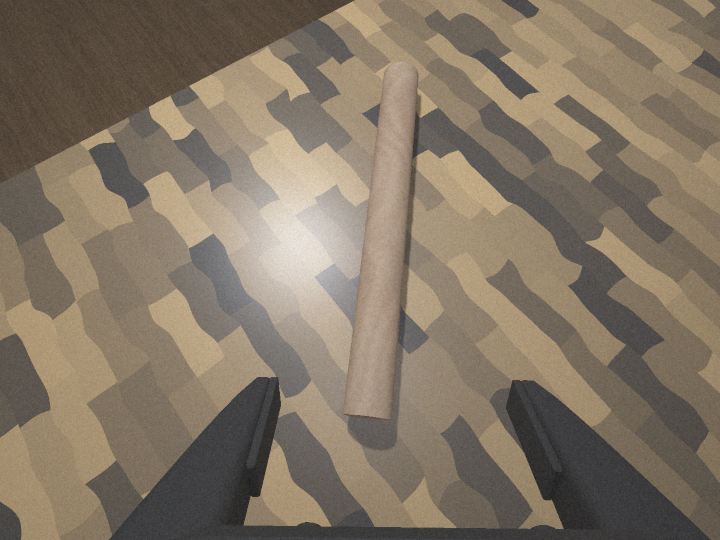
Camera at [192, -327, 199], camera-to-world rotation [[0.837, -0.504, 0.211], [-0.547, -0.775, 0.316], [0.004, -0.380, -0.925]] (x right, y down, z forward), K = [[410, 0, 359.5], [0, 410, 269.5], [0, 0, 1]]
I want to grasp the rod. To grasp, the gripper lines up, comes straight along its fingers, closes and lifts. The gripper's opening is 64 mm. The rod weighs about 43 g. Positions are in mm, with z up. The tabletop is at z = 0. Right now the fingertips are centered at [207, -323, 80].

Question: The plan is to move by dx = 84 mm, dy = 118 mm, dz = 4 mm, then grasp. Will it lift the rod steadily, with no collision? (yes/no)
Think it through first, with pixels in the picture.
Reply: Open fingertips: [318, 18] and [476, 20]
Their height above the table: 84 mm
Way in: clear.
Between the pads: nothing. They close 77 mm to the side of it.
Answer: no
